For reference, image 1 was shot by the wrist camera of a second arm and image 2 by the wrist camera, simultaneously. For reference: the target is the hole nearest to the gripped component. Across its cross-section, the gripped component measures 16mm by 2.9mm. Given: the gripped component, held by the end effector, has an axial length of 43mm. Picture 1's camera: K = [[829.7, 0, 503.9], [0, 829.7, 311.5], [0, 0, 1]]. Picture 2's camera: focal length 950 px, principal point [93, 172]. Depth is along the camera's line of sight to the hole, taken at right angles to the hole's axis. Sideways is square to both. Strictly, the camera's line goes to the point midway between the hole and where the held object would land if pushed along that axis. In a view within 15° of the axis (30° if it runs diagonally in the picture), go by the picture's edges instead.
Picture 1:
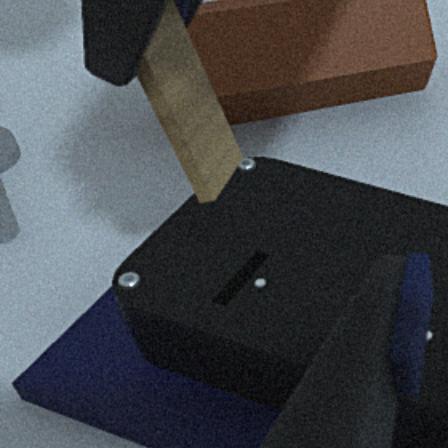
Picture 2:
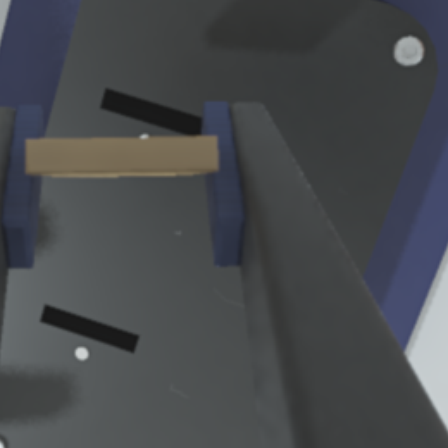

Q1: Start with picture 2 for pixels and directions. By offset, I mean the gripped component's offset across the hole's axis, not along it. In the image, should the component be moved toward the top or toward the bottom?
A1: Top
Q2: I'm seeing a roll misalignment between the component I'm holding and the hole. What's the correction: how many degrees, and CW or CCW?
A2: 18° CW
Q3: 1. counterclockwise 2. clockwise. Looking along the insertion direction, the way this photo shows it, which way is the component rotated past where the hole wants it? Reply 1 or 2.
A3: 1
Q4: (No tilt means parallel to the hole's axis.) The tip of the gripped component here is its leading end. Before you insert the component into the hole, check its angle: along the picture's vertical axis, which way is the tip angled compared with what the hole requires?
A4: Down
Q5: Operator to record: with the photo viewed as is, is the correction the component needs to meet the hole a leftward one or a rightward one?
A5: Rightward
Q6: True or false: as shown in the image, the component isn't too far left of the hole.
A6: False
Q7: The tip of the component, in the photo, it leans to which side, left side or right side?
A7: left
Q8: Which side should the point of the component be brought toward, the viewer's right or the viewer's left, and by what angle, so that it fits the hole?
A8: The viewer's right, 8°
